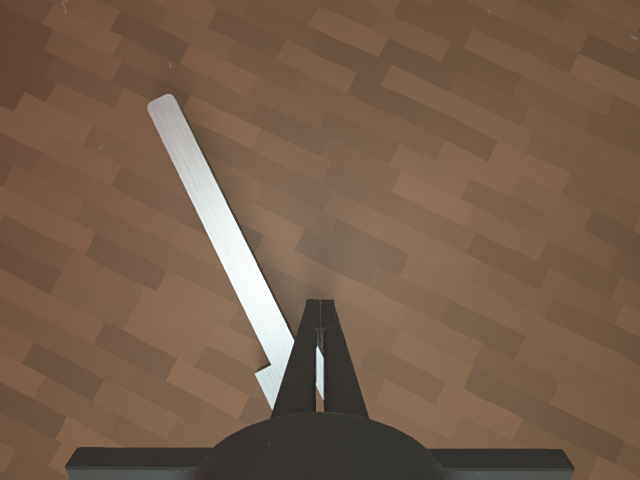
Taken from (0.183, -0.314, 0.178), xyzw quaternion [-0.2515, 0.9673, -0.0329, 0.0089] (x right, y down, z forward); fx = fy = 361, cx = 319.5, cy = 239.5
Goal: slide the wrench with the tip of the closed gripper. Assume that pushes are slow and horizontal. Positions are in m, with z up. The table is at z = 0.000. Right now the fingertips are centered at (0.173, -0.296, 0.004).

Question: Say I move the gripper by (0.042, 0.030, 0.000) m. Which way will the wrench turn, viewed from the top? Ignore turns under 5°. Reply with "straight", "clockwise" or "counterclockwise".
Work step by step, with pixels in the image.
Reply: The push goes from (320, 307) to (211, 320).
In the image, it goes mostly left.
The center of mass is at (244, 270).
The push's line passes below the center of mass.
Pushing left, below the center of mass, turns it clockwise.
Answer: clockwise

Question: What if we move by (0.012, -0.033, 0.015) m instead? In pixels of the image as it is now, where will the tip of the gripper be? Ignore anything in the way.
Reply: (333, 232)
